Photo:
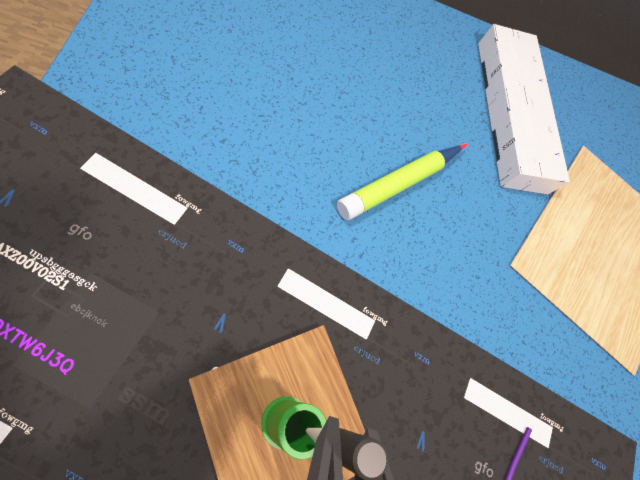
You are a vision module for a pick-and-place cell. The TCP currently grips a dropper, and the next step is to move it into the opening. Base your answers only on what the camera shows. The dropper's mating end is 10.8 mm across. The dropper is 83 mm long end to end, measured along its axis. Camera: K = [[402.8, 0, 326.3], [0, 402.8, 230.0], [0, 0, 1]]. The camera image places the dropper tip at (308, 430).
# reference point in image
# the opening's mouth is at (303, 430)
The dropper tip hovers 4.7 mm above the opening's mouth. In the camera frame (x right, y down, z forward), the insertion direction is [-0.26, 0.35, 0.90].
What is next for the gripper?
It's lined up and straight, so push it straight in.
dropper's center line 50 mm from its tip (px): (338, 444)
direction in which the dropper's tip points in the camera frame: [-0.26, 0.35, 0.90]
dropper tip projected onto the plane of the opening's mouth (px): (306, 429)
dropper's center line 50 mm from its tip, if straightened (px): (338, 444)
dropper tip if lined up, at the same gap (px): (305, 431)
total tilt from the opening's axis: 0 degrees
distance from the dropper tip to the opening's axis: 1.3 mm
